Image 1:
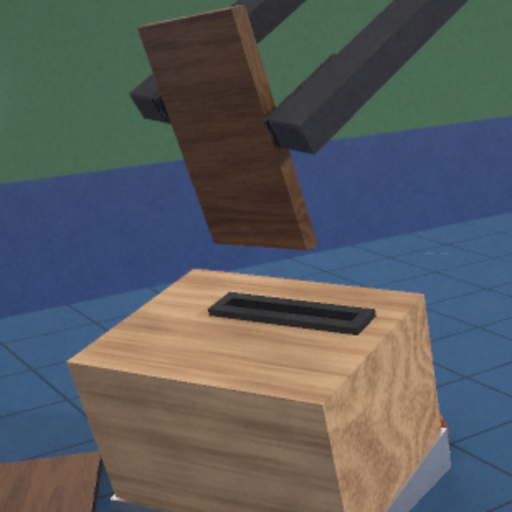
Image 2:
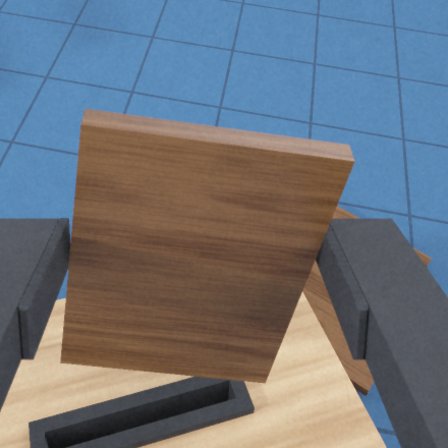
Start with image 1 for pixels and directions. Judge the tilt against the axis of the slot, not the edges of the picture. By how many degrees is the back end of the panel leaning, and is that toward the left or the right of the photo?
6°, toward the left.

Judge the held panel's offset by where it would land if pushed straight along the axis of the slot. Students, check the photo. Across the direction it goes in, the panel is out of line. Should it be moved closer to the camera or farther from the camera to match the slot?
Closer

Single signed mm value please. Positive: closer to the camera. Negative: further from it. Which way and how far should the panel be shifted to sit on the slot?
5

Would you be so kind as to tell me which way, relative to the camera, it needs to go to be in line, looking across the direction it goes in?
Toward the camera

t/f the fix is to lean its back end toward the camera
true

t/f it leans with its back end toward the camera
false

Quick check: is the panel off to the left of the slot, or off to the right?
It's off to the left.
